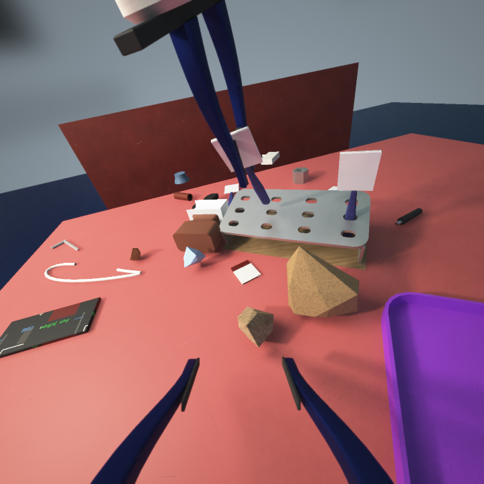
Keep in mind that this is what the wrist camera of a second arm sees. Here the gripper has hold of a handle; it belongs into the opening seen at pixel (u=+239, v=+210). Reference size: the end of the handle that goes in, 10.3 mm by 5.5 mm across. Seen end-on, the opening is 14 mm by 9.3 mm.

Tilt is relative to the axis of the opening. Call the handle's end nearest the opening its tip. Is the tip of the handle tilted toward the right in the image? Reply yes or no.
yes
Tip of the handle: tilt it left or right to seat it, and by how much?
Left by 9°
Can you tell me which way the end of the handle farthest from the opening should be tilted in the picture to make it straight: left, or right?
Right
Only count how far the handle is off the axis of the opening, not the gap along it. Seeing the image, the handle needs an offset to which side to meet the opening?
The left
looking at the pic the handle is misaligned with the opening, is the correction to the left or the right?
to the left
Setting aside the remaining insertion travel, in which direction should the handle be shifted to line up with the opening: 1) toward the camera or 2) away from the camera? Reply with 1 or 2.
2
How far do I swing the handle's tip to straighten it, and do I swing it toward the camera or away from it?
17°, toward the camera
